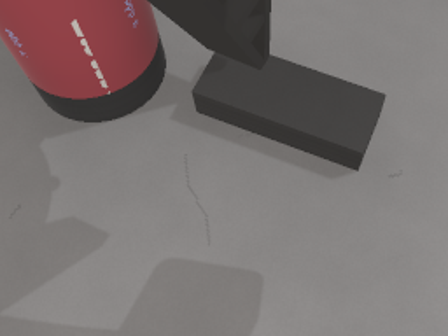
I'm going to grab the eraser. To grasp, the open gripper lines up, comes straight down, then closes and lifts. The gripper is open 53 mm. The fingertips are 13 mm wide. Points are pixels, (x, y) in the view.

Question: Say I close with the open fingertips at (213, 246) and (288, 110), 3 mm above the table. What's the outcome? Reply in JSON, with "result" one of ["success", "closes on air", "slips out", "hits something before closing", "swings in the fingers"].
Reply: {"result": "hits something before closing"}
